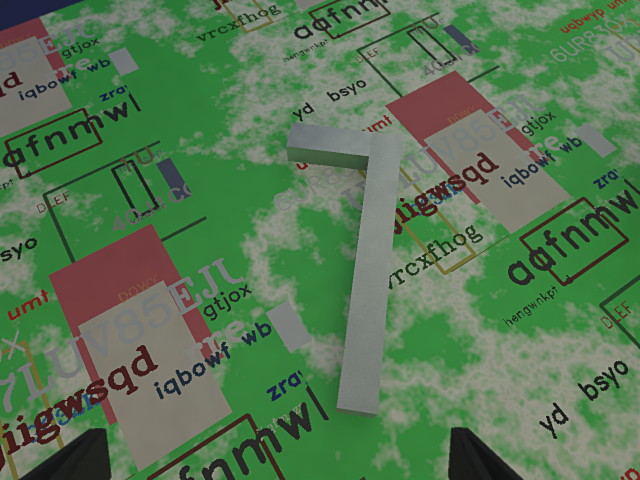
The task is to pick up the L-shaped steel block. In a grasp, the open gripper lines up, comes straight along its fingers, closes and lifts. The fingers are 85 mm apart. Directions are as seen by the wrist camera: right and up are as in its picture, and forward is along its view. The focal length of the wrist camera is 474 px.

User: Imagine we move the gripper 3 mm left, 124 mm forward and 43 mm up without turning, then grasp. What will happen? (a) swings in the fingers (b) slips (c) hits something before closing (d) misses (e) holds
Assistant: c

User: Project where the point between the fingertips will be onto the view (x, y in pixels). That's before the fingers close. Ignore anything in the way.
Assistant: (294, 260)

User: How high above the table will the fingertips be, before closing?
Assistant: 7 mm
